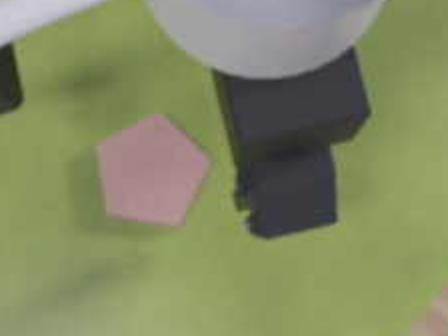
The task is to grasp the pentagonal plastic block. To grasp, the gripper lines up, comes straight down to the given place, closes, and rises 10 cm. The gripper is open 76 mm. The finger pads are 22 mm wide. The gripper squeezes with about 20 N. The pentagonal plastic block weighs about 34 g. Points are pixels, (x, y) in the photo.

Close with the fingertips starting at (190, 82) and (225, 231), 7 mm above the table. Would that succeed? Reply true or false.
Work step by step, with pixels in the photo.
Way in: clear.
The fingers overlap it by 12 mm from their tips.
They meet a corner or a slope.
That's too steep for friction to hold.
Answer: false
